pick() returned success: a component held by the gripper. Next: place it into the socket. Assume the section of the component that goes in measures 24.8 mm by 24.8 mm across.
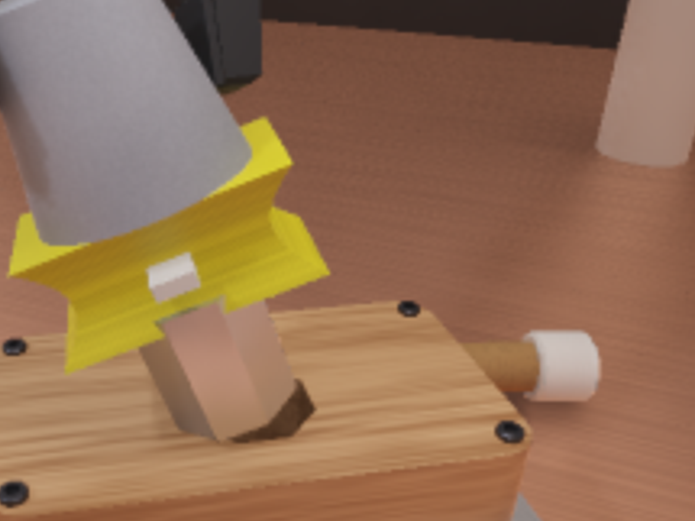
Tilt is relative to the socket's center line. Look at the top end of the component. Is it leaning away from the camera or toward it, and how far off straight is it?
Toward the camera, 4.1 degrees
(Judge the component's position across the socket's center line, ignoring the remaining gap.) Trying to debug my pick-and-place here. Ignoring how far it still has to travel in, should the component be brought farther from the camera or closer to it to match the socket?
Farther
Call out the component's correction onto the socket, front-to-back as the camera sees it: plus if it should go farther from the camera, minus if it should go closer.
+4.3 mm
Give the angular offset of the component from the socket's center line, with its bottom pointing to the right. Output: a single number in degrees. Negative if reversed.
20.4
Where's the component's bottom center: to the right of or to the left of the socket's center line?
Left
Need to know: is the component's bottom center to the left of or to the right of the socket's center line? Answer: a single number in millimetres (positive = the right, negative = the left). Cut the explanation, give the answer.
-2.8
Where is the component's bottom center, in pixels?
[235, 395]
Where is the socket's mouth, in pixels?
[248, 401]
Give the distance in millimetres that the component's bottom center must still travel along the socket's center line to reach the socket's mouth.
4.4 mm
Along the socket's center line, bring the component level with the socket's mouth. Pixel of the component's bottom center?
[234, 413]
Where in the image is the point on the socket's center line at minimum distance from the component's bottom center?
[249, 384]
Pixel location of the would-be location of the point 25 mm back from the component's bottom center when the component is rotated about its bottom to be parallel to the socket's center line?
[238, 286]
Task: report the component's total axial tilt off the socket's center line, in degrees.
20.8
